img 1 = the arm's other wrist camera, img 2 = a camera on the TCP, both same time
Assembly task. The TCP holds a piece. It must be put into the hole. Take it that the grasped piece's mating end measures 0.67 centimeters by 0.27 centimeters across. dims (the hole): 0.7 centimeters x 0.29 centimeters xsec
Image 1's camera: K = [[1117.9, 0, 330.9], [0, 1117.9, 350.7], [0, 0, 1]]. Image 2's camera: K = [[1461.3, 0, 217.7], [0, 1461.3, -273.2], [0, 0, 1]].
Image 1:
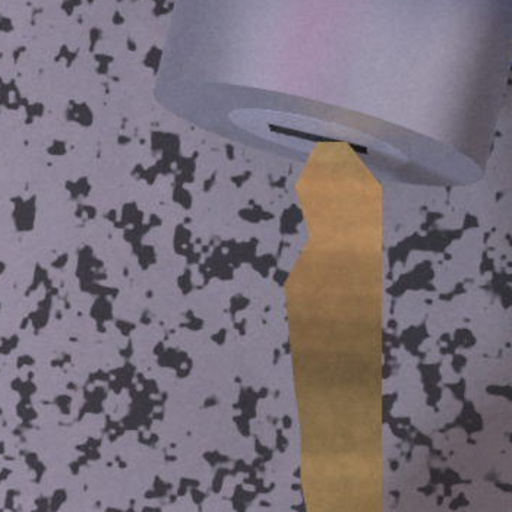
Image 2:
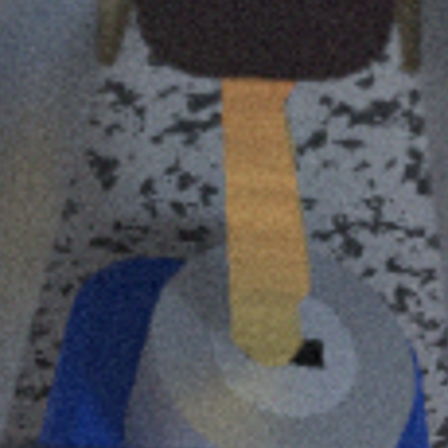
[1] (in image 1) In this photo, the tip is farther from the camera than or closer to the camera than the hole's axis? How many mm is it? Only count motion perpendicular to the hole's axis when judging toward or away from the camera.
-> 1.0 mm closer
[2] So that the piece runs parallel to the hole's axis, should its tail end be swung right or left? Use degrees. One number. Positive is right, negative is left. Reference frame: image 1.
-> -14
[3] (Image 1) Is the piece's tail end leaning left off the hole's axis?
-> No
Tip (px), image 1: (331, 145)
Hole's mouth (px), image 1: (318, 138)
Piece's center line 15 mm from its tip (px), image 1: (331, 366)
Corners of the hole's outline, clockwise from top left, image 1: (267, 122), (367, 146), (367, 154), (271, 131)
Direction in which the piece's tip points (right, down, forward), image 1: [0.00, -1.00, 0.01]
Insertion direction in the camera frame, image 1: [0.24, -0.97, 0.00]
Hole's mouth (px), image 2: (284, 349)
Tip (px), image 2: (273, 352)
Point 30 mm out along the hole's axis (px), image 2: (374, 94)
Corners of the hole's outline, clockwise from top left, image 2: (245, 328), (323, 340), (324, 370), (244, 357)
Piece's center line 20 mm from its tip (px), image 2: (269, 182)
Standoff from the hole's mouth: 0.4 mm
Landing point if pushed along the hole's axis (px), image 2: (272, 355)
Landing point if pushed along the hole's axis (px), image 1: (332, 139)
